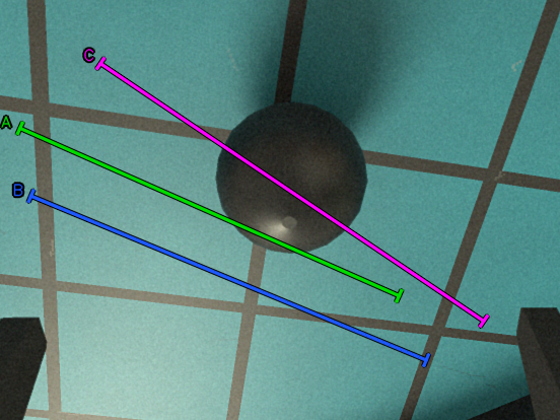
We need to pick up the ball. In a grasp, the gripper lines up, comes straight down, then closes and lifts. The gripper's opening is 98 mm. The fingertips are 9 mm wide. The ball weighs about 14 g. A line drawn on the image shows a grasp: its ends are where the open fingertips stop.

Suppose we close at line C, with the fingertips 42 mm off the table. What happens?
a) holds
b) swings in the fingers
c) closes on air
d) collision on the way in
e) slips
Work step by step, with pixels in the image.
Open fingertips: [100, 63] and [483, 321]
Way in: clear.
Between the pads: nothing. They close 8 mm short of it.
Answer: c
